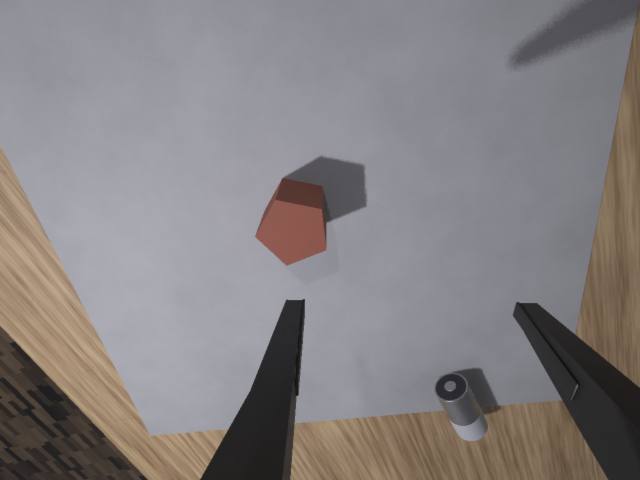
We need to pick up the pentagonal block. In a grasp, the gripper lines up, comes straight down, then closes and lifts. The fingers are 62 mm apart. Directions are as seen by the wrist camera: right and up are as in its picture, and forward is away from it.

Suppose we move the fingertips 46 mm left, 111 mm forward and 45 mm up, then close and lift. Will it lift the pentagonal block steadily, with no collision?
Yes.

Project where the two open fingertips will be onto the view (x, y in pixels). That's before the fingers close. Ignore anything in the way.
(234, 195) and (340, 196)

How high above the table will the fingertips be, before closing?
16 mm

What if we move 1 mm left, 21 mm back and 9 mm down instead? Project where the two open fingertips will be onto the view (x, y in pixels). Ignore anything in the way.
(298, 358) and (554, 362)

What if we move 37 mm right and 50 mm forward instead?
(395, 285) and (541, 287)

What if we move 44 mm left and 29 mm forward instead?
(190, 292) and (356, 294)

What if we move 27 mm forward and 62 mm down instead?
(307, 461) and (477, 464)
